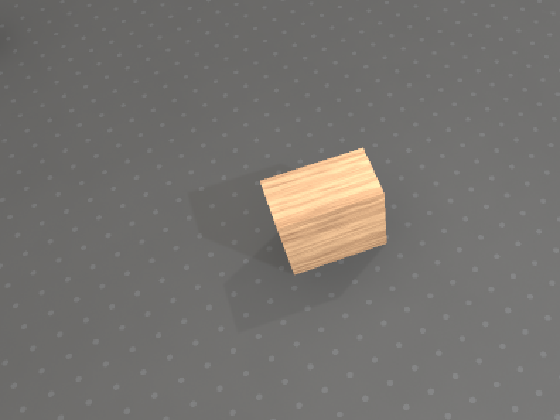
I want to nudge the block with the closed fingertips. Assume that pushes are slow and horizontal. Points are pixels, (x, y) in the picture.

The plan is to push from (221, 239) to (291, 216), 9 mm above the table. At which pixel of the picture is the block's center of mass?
(327, 214)

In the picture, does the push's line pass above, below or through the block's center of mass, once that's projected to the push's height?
Above it

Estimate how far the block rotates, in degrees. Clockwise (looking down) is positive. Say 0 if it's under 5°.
27
